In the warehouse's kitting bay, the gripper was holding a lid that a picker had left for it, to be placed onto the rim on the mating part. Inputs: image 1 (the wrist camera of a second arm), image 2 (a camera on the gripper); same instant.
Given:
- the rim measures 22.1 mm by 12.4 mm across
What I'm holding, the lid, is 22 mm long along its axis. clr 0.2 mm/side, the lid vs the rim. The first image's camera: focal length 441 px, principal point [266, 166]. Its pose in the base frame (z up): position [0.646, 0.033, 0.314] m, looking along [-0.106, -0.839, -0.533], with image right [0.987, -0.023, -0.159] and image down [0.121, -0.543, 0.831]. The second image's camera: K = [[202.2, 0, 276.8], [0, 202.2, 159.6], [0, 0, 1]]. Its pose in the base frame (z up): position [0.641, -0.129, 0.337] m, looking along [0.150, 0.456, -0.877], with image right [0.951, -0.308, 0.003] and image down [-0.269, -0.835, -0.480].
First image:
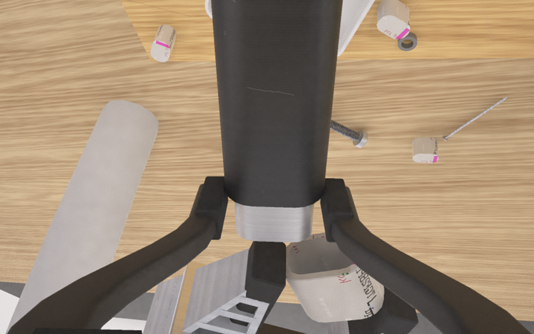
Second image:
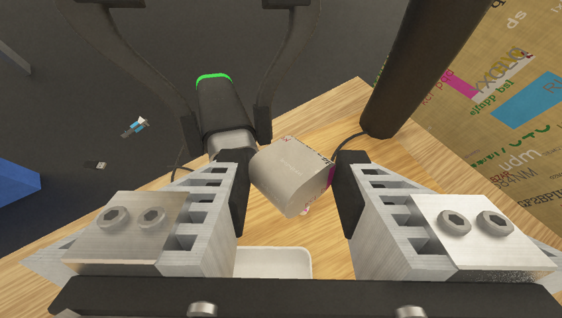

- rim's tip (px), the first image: [274, 225]
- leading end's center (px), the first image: [322, 253]
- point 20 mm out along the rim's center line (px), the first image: [273, 271]
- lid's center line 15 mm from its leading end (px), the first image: [336, 283]
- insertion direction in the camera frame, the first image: [0.00, -0.80, -0.60]
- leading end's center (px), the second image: [272, 158]
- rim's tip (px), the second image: [235, 159]
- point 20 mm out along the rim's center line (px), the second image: [245, 192]
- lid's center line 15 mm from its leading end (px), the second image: [298, 179]
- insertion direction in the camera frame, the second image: [-0.32, -0.61, 0.72]
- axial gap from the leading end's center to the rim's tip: 8.0 mm
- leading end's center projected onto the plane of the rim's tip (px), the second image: [267, 148]
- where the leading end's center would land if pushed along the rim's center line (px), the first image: [324, 234]
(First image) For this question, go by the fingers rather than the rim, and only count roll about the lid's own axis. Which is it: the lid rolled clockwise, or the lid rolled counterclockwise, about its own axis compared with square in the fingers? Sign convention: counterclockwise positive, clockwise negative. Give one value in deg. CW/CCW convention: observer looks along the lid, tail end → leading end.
+4
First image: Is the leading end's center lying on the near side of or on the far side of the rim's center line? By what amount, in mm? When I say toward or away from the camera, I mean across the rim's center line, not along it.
near side, 2.0 mm
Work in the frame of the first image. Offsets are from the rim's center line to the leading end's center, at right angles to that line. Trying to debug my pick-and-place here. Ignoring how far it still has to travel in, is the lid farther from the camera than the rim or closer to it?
Closer
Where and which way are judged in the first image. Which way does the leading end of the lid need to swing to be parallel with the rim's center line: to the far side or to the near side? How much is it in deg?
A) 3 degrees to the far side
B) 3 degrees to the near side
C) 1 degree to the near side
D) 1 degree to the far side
A
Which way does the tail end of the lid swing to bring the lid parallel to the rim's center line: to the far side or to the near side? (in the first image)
near side
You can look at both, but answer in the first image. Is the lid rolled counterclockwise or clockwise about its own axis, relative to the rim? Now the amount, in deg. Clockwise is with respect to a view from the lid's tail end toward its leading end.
counterclockwise, 5 degrees
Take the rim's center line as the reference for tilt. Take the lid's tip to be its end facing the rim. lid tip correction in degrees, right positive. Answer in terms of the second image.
21
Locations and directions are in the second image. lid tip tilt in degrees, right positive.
-21
